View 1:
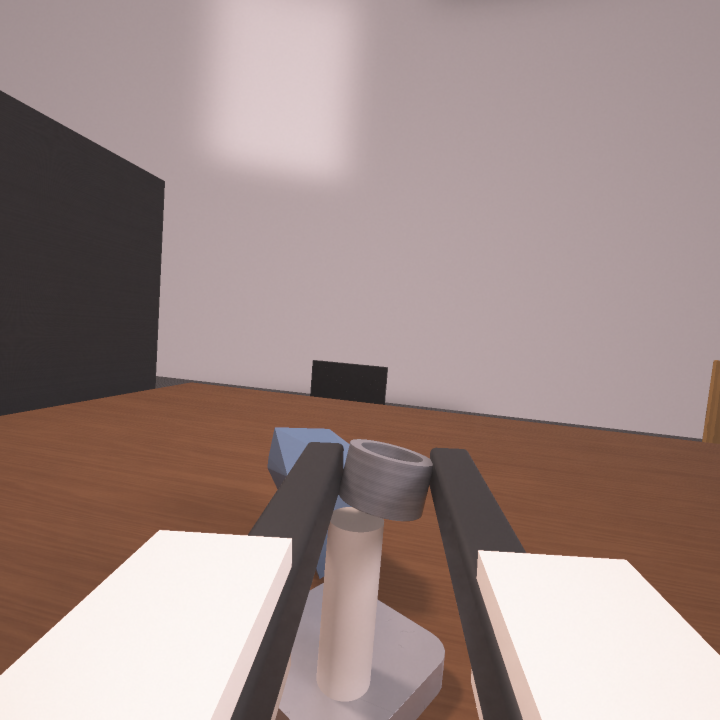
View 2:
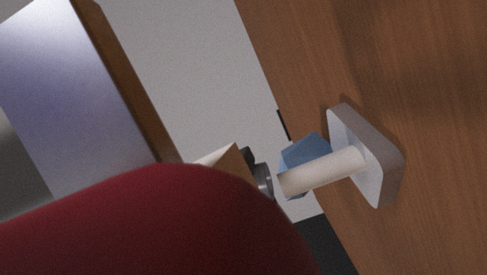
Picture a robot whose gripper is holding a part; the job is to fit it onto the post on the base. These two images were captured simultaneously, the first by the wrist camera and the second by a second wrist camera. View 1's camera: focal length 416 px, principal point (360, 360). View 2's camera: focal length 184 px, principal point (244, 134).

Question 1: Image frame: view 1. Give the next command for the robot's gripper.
Tilt the part's back end 9° left and 5° towards the camera, pivoting on its leading end. Move the part 6.6 mm left. Then guide it straight on.
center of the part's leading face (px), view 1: (379, 502)
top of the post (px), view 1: (356, 518)
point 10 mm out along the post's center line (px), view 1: (359, 486)
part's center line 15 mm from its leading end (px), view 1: (391, 454)
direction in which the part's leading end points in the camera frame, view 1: [-0.24, 0.97, -0.01]
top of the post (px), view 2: (281, 186)
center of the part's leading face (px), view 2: (269, 180)
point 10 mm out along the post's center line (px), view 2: (267, 191)
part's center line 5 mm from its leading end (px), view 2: (262, 182)
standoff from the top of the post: 5.8 mm
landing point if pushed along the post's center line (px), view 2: (277, 177)
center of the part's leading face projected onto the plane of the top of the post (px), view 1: (378, 521)

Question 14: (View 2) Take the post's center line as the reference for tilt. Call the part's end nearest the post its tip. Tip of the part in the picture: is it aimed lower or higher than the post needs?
lower
